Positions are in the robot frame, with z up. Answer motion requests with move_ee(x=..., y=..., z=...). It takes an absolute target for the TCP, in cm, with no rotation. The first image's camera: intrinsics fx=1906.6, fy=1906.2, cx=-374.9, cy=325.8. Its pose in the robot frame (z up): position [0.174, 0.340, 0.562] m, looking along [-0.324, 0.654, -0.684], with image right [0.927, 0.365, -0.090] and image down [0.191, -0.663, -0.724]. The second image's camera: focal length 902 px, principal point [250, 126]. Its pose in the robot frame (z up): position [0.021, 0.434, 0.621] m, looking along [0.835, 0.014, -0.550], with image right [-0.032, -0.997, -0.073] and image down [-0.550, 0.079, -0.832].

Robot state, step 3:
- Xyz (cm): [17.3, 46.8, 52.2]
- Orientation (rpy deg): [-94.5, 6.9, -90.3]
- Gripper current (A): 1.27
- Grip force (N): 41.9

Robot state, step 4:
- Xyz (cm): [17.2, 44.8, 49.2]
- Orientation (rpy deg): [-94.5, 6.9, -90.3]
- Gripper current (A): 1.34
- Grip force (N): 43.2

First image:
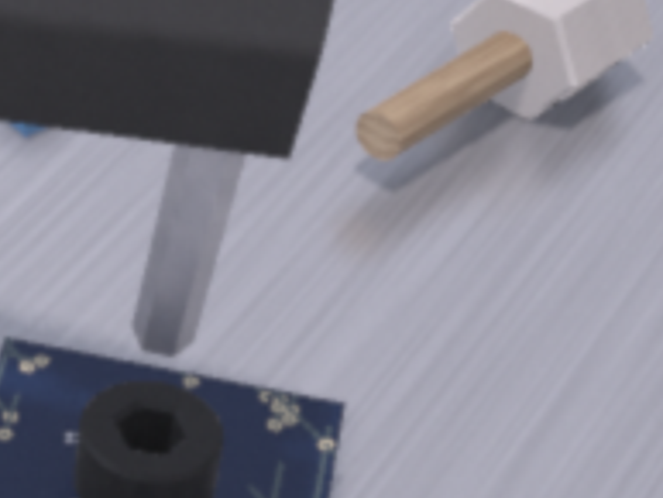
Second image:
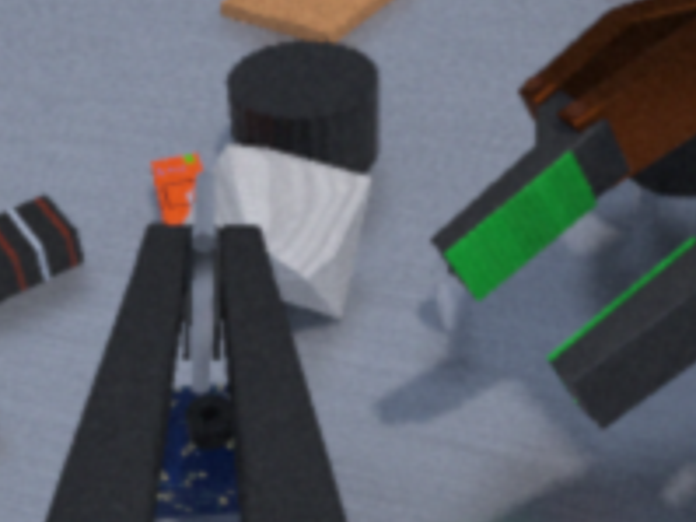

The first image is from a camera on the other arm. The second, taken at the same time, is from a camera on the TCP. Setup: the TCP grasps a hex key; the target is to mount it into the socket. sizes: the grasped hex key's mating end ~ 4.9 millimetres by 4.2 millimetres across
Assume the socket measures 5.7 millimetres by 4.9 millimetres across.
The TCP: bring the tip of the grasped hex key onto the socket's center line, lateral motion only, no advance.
move_ee(x=17.2, y=44.7, z=49.2)
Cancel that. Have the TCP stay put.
move_ee(x=17.2, y=44.8, z=49.2)
